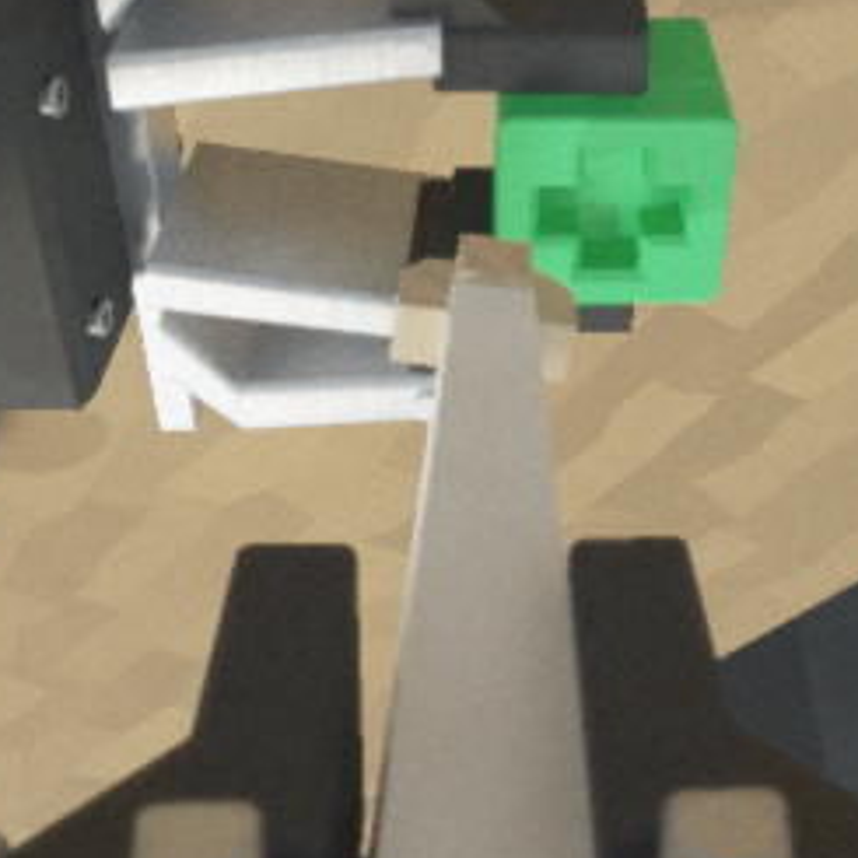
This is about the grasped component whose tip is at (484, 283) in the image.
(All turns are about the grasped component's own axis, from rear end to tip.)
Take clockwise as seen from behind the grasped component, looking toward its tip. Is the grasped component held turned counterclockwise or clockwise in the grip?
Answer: Clockwise
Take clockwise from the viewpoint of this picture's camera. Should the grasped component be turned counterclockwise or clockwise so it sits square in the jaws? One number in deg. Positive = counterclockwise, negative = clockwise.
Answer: 8
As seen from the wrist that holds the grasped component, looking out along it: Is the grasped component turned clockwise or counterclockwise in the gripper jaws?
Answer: Clockwise
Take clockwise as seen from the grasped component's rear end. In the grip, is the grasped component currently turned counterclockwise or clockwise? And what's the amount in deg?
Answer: Clockwise, 8°
